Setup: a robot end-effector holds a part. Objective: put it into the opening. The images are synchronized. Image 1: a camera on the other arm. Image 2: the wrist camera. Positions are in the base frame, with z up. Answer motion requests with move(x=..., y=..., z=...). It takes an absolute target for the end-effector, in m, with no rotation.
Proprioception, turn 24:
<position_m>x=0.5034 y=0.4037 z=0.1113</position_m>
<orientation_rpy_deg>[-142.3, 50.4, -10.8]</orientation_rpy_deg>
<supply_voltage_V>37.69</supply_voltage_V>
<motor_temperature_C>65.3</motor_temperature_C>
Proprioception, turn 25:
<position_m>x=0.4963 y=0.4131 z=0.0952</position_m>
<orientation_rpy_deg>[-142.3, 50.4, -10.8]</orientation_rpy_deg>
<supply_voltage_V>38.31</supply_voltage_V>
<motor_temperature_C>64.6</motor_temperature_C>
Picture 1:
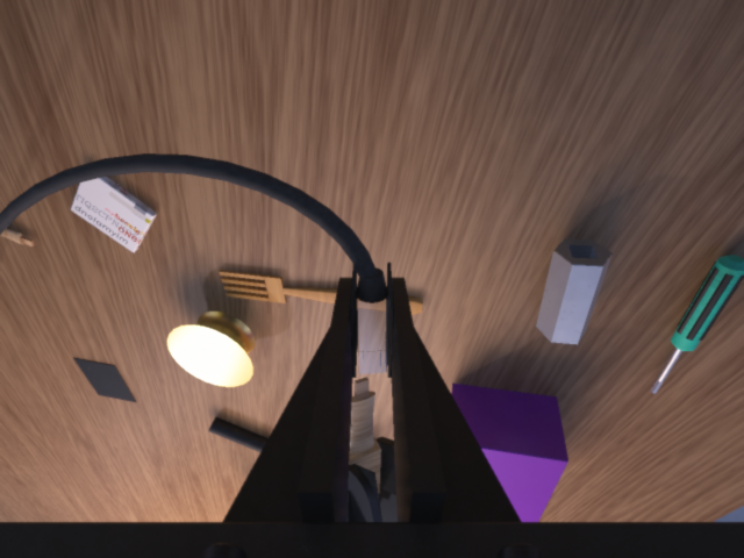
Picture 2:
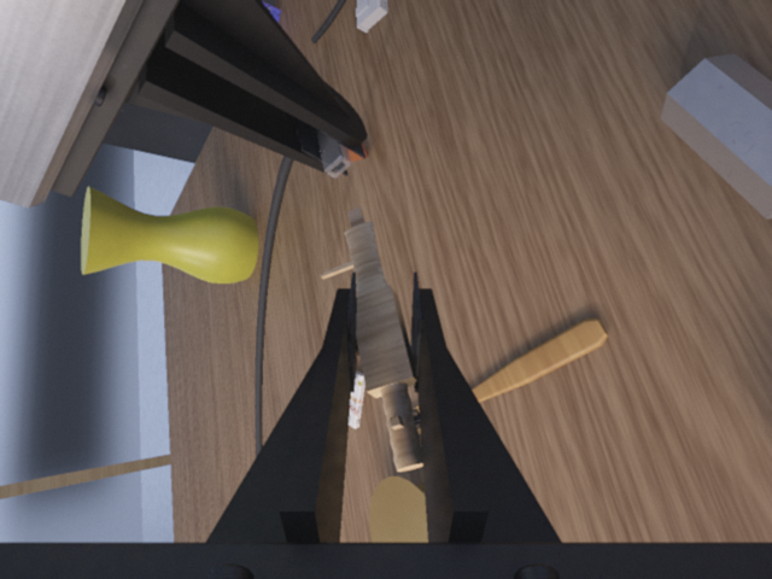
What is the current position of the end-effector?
x=0.4963 y=0.4131 z=0.0952
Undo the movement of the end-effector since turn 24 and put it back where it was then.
move(x=0.5034, y=0.4037, z=0.1113)
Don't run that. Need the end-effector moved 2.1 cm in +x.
move(x=0.5173, y=0.4131, z=0.0952)
